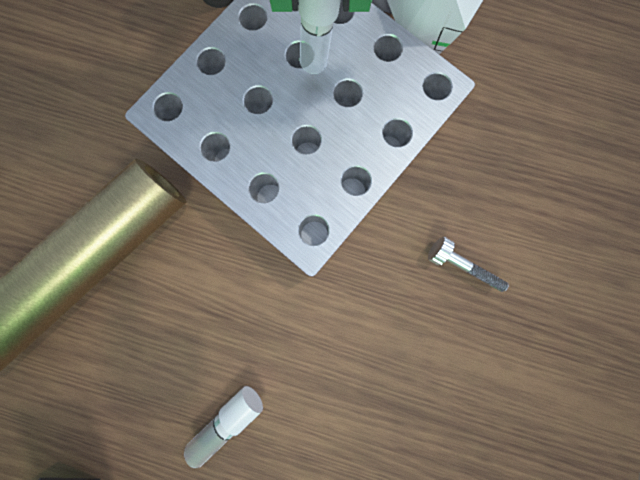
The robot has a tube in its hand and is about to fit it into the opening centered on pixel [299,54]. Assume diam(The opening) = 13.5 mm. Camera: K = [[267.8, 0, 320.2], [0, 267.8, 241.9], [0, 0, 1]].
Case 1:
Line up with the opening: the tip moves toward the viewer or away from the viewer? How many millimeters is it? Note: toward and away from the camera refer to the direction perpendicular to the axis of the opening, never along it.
away, 11 mm

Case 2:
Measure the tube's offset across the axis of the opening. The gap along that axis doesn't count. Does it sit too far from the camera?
No.

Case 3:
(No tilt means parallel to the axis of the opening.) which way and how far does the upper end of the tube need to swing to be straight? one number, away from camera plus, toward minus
-3°

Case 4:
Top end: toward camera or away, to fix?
toward

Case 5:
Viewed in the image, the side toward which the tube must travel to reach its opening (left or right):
Left
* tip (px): (313,63)
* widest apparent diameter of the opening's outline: 28 px
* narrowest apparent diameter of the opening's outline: 26 px
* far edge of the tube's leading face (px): (312,52)
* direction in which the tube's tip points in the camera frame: [-0.10, 0.15, 0.98]
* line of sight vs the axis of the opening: 40°
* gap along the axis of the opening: 8 mm
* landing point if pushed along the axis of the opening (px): (313,75)
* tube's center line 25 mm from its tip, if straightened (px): (311,8)
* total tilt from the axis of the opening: 7°
